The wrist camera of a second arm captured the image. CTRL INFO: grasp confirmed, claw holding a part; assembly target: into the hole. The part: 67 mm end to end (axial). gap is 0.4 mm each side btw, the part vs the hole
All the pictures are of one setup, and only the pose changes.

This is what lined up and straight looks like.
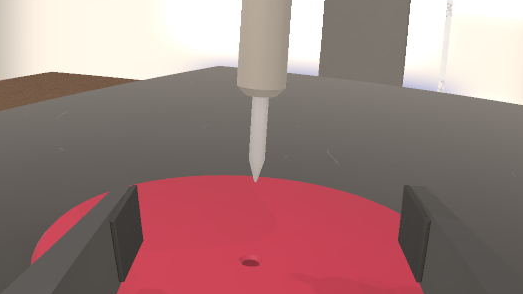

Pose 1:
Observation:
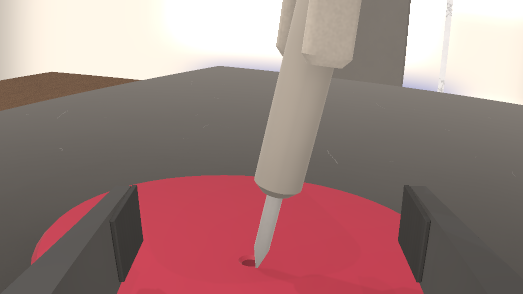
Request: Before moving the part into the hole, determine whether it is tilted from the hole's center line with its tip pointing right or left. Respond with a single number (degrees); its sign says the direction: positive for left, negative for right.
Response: +9

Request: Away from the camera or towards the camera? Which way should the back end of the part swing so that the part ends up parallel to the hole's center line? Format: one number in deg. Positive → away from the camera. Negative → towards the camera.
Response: +3

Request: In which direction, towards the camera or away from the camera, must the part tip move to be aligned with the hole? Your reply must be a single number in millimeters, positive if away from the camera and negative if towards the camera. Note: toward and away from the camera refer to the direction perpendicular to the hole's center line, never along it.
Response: +3.9
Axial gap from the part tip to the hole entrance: 0.2 mm

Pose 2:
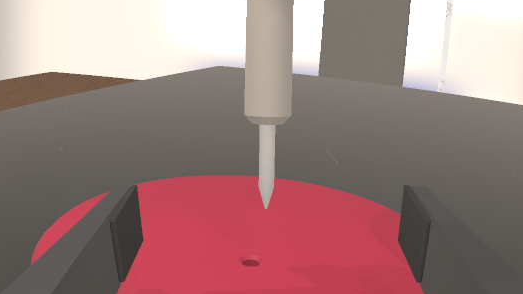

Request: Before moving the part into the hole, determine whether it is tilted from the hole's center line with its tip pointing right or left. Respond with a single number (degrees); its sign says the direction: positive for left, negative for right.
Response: -3

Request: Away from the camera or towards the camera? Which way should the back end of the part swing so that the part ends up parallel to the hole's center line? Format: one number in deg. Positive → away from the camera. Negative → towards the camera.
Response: -7

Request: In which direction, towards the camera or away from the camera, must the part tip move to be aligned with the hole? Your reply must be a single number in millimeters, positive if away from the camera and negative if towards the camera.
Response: -0.9
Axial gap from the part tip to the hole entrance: 14.1 mm

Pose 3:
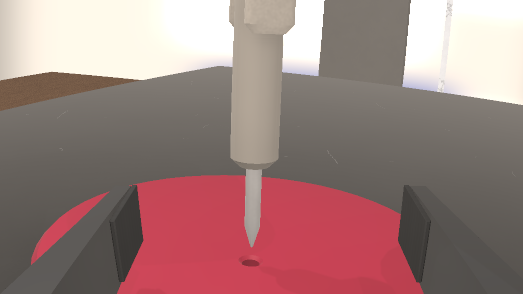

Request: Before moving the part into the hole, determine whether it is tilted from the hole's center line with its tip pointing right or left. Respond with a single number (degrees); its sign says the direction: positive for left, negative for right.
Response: -2

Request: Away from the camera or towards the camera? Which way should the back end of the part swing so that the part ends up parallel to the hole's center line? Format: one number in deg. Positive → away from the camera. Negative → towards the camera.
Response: -1

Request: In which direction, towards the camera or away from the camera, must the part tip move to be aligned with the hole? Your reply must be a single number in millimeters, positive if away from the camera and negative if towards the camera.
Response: +1.8
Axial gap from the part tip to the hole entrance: 4.9 mm
